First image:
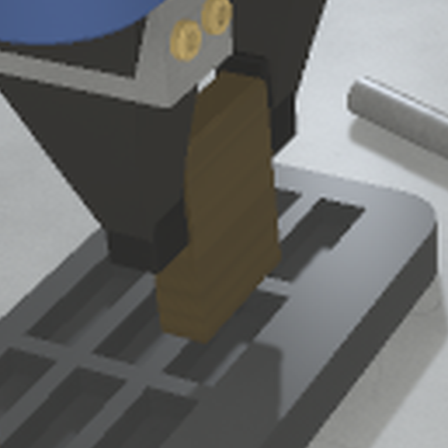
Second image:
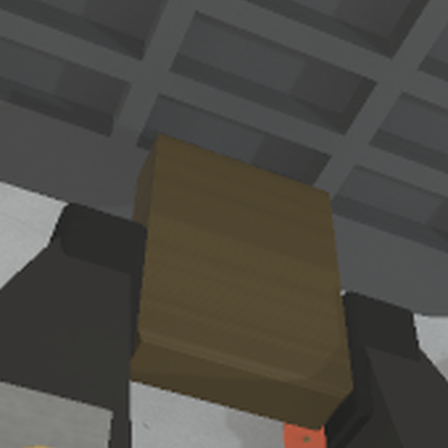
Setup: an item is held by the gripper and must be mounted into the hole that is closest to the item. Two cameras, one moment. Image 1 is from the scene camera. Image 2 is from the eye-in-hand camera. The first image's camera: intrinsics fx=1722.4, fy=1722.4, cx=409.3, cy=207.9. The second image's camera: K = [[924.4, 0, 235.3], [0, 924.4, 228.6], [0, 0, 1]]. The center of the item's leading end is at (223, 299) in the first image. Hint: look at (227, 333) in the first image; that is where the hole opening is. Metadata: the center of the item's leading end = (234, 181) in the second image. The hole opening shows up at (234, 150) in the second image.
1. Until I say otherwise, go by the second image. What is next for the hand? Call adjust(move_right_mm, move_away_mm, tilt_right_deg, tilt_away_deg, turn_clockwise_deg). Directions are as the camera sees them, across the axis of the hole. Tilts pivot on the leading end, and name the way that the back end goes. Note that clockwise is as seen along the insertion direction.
adjust(0.0, 0.0, 0, 0, 0)

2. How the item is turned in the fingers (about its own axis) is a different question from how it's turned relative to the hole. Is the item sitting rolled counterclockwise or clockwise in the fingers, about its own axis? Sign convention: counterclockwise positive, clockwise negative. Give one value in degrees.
0
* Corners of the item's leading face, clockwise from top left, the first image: (241, 257), (274, 266), (204, 343), (169, 334)
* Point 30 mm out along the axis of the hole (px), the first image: (211, 187)
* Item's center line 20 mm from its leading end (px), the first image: (212, 200)
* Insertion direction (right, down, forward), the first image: [0.03, 0.84, 0.54]
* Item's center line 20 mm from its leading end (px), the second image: (233, 279)
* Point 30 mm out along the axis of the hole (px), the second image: (233, 294)
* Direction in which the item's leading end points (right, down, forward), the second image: [0.00, -0.66, 0.75]
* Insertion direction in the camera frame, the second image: [0.00, -0.66, 0.75]
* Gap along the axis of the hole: 7.4 mm
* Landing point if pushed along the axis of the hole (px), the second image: (234, 150)
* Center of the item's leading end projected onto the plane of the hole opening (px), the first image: (227, 333)
